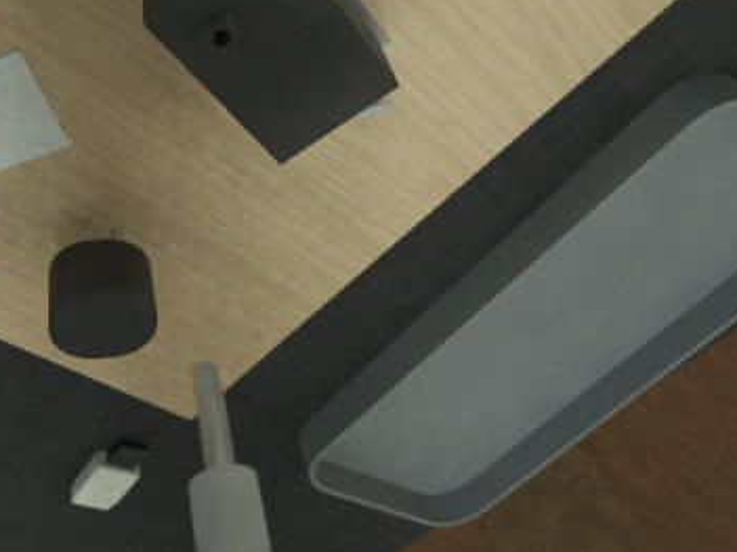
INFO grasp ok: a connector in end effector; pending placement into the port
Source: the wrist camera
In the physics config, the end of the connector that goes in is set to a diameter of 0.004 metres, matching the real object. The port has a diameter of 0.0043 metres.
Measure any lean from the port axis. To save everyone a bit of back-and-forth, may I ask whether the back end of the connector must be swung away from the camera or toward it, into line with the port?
Toward

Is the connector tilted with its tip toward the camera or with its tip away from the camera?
It's tilted 5.4° with its tip toward the camera.

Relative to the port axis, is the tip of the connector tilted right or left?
left

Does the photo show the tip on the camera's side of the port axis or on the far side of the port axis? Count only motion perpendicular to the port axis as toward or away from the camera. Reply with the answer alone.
far side

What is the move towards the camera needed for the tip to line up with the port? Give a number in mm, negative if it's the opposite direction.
4.0
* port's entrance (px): [221, 38]
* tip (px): [204, 366]
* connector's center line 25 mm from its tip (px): [230, 533]
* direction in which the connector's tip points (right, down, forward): [-0.19, -0.72, 0.67]
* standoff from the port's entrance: 86.4 mm
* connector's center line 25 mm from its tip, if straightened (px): [220, 526]
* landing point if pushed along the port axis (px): [175, 60]
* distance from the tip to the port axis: 11.5 mm
